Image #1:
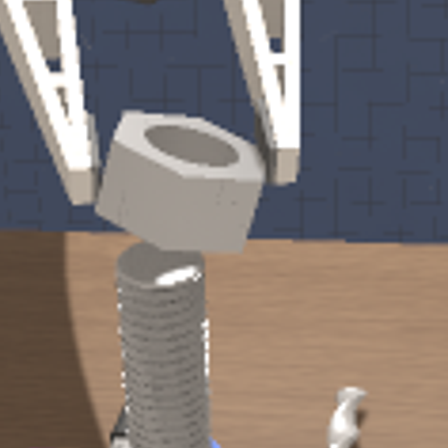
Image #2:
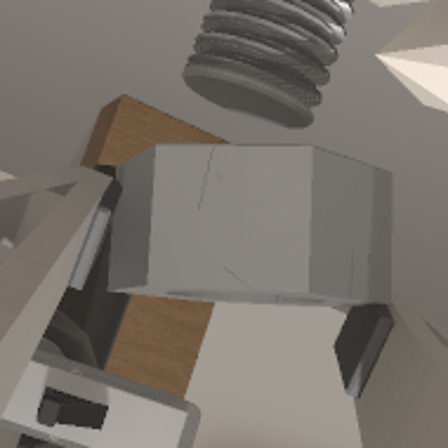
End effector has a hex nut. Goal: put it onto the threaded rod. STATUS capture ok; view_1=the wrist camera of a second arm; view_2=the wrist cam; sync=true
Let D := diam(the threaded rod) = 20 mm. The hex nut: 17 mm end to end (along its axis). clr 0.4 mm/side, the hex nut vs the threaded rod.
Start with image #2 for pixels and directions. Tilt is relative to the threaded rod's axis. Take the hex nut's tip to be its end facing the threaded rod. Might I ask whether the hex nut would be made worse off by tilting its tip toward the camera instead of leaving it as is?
No
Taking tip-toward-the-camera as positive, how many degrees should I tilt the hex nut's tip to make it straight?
3 degrees
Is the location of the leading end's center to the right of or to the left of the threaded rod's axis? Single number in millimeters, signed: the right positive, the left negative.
3.8
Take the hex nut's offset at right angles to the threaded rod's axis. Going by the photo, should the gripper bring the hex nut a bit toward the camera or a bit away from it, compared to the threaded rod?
A bit away from the camera, 2.7 mm.
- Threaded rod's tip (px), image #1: [159, 260]
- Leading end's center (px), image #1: [172, 216]
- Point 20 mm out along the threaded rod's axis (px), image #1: [154, 179]
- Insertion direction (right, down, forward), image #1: [0.04, 0.87, 0.49]
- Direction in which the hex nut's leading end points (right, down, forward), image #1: [-0.25, 0.89, 0.38]
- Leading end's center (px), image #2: [250, 169]
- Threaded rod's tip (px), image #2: [245, 102]
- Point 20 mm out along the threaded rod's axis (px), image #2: [193, 238]
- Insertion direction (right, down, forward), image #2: [0.36, -0.92, 0.12]
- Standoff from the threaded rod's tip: 8.8 mm
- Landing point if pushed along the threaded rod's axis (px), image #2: [273, 108]
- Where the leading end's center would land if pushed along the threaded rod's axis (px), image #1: [173, 251]
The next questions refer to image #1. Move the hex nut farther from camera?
No
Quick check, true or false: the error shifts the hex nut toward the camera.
False
